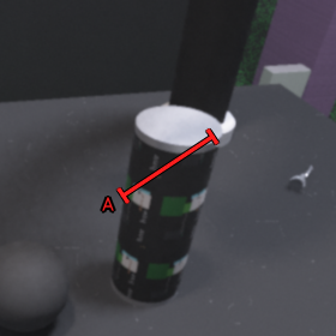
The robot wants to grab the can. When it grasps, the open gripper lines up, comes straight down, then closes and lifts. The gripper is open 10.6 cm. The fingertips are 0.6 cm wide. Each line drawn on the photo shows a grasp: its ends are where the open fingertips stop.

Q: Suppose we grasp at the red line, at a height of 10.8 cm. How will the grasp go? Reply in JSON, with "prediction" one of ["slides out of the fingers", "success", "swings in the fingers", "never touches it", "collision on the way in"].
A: {"prediction": "success"}
